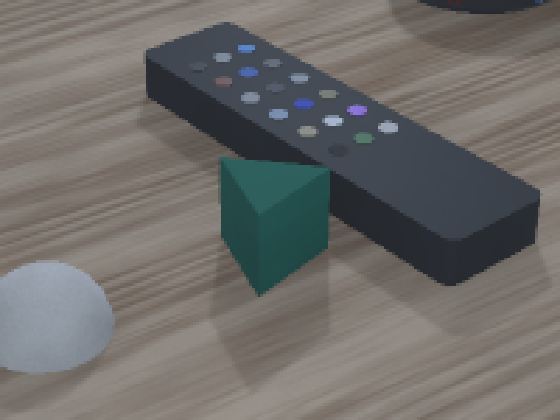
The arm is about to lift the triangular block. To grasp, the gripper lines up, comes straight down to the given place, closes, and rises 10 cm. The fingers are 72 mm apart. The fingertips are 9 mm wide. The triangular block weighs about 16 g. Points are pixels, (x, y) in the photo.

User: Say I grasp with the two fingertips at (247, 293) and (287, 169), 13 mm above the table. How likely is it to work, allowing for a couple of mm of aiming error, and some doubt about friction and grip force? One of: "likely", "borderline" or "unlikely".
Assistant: likely
